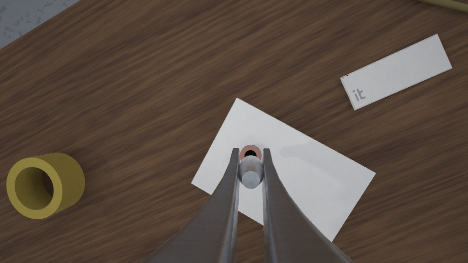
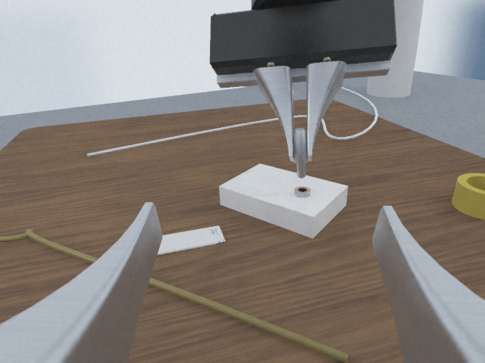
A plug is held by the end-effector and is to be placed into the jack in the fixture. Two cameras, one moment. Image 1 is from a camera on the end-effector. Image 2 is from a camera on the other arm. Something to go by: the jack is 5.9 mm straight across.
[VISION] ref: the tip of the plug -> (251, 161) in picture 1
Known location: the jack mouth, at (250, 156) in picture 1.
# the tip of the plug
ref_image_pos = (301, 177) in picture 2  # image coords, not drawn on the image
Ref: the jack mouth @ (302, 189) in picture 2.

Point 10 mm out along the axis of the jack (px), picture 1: (248, 160)
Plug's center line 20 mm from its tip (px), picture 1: (250, 171)
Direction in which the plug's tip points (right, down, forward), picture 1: [0.07, -0.07, 1.00]
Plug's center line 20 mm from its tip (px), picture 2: (300, 147)
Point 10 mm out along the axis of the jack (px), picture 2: (303, 176)
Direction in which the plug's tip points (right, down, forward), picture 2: [0.10, 0.90, 0.42]
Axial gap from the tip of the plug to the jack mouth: 8.9 mm
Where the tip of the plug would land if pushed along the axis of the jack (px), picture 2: (301, 189)
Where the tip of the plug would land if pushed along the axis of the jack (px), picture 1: (252, 157)
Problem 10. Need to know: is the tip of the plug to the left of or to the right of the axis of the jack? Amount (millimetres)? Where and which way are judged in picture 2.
Left, 0.9 mm
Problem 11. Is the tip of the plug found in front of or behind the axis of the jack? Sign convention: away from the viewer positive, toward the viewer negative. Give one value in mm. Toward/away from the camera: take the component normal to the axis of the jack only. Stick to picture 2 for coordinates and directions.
0.7
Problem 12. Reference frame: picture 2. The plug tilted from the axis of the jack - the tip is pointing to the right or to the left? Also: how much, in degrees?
Right, 4°
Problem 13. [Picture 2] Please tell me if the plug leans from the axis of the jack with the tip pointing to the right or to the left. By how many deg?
Right, 4°
